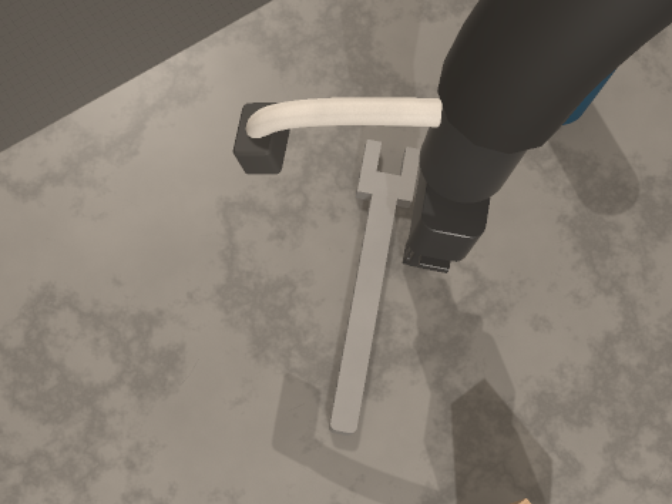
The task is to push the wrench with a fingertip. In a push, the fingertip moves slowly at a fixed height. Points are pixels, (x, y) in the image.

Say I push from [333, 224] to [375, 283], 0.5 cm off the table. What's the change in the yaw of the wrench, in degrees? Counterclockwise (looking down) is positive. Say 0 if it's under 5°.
0
